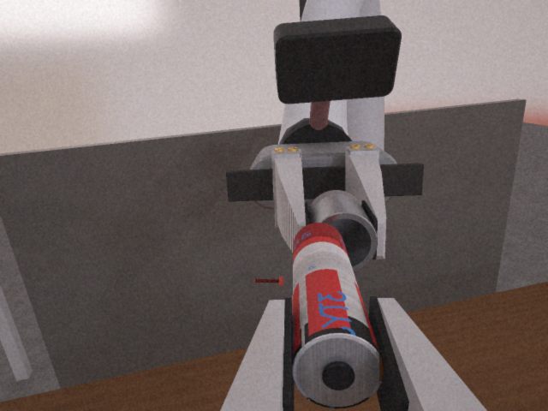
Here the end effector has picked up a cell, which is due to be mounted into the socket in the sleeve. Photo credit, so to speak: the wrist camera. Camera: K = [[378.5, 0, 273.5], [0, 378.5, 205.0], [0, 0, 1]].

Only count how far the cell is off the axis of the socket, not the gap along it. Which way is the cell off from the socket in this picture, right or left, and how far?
Left, 9 mm
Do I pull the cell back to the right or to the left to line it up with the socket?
right
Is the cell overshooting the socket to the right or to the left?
left
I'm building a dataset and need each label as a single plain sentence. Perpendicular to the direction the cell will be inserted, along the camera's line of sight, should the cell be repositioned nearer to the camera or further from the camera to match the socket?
It should be repositioned further from the camera.
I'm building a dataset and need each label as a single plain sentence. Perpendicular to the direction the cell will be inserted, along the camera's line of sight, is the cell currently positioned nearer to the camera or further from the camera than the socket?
It is positioned nearer to the camera.
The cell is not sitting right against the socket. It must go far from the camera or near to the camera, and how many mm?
Far from the camera, by 3 mm.
